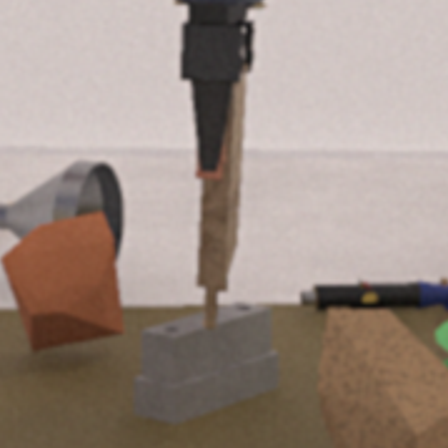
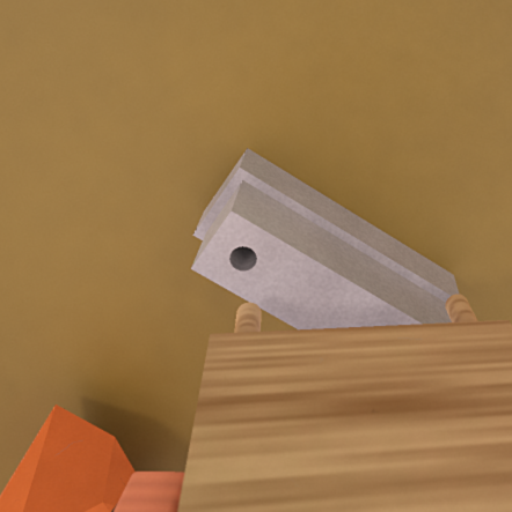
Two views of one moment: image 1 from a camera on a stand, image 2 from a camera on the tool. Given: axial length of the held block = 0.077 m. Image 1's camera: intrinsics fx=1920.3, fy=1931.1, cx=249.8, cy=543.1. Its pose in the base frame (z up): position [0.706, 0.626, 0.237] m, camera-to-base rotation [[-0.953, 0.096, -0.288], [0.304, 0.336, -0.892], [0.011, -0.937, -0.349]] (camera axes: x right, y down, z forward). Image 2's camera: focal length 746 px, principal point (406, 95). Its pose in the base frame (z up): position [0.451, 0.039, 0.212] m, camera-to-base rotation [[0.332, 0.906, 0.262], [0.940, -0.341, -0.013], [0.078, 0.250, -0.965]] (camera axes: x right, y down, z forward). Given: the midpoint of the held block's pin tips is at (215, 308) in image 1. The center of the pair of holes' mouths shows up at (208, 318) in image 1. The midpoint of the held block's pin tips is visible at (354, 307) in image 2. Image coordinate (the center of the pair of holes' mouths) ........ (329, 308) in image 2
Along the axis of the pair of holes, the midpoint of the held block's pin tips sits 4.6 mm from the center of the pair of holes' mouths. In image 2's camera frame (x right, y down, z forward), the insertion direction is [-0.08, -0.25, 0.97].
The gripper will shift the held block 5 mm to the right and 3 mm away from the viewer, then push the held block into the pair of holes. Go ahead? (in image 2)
No. That move goes the wrong way. Swing the held block's rear end 4.8° to the left and 3.0° away from the viewer, pivoting on its tip. Roll it 32.7° clockwise, as seen from its rear end. Move the held block 5 mm to the left and 3 mm away from the viewer. Then guide it straight in.
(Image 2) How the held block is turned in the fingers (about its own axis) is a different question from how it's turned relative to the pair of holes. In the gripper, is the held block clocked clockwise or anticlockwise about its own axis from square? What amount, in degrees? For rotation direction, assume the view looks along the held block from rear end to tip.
1.5° clockwise
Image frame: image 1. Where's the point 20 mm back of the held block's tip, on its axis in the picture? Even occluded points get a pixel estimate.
(218, 251)
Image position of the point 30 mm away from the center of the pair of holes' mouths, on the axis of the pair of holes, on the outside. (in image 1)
(208, 231)
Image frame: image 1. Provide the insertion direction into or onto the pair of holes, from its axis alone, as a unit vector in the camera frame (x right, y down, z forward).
[-0.01, 0.94, 0.35]
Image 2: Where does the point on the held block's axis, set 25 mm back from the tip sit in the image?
(369, 382)
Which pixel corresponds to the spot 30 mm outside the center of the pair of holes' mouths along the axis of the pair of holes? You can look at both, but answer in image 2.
(325, 407)
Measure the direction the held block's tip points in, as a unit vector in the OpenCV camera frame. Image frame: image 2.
[-0.16, -0.20, 0.97]
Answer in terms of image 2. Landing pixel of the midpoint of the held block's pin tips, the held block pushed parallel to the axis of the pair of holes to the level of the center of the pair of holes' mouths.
(354, 295)
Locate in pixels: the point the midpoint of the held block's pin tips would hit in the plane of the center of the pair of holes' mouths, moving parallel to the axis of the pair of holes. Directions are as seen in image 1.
(215, 322)
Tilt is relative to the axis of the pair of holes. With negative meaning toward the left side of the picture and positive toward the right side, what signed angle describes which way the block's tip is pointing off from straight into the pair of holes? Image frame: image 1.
-2.6°
